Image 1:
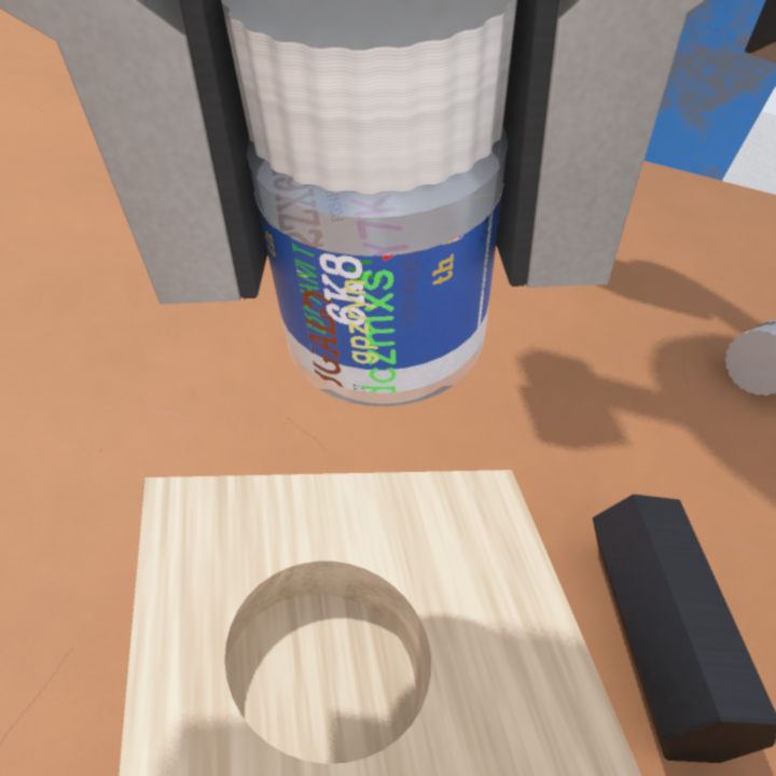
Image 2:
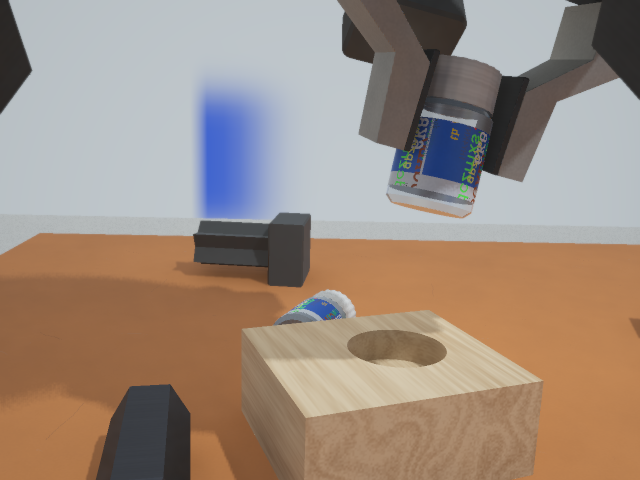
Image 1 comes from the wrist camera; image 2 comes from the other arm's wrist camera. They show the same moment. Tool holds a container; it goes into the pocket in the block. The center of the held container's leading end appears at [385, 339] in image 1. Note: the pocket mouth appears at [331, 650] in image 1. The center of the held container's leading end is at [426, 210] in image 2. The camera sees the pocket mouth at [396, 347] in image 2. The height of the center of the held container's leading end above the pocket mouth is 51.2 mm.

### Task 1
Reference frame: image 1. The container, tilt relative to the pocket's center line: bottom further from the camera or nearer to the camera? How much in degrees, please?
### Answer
11° further

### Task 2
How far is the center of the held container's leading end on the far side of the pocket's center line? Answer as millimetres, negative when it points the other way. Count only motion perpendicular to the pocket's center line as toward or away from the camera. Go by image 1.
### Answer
18.0

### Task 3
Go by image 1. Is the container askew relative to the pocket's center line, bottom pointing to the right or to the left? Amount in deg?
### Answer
11° right
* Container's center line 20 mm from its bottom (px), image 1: [380, 215]
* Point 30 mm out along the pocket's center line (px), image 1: [363, 545]
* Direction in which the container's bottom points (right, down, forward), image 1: [0.03, 0.63, 0.77]
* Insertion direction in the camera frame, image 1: [-0.20, 0.73, 0.65]
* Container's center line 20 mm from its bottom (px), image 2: [442, 144]
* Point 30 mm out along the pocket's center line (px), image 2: [401, 262]
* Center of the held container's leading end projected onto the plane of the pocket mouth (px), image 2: [416, 369]
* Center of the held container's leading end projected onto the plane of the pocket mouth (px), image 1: [331, 554]
